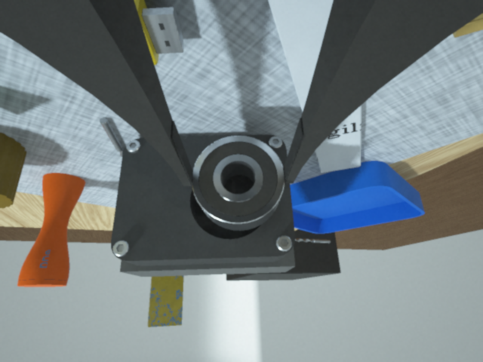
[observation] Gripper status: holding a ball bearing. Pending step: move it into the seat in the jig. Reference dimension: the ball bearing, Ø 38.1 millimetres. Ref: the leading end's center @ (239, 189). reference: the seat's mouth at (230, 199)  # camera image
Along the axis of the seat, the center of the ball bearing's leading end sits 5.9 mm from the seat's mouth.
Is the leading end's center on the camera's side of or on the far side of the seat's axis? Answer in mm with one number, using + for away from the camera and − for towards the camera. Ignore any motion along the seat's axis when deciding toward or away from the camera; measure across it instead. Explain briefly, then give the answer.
Leading end at (239, 189), seat at (230, 199)
Gap along the axis ≈ 5.9 mm
Pushed straight in, it lands at (239, 193)
Its miss has a component of 4.8 px away from the camera
Scale that way ≈ 1.97 px/mm
Offset = 4.8 / 1.97 = 2.4 mm
Answer: 2.4
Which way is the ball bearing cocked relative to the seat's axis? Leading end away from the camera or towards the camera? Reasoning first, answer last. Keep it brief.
If it were straight, the ball bearing would be seen about 20° from end-on
It's seen about 17° from end-on
Its back end leans 20 - 17 = 3° towards the camera, so its leading end points away from the camera
Answer: away
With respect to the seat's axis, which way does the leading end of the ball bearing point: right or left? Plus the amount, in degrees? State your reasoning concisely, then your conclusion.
Leading end at (239, 189)
10 mm back along its center line: (238, 182)
If it were straight, that would be at (239, 181)
The difference has a component of 0.7 px left
At about 2.31 px/mm, that's 0.7 / 2.31 = 0.3 mm
Its back end leans asin(0.3 / 10) = 2° that way, so its leading end points right
Answer: 2 deg right
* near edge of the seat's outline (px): (232, 239)
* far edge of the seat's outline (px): (228, 163)
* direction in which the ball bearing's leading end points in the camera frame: [0.03, 0.32, 0.95]
